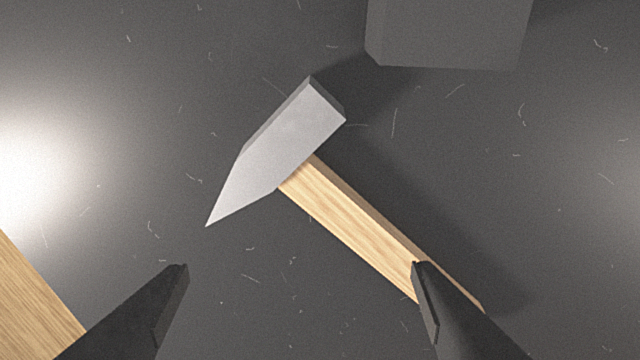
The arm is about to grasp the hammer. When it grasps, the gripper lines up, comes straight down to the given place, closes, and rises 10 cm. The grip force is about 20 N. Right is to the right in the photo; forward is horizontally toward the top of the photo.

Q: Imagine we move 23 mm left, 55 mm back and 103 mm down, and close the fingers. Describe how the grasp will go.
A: A finger hits the hammer on the way in.

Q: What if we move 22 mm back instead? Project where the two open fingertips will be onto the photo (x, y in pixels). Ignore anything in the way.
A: (196, 312) and (405, 309)

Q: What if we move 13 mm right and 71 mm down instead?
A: (250, 191) and (406, 189)
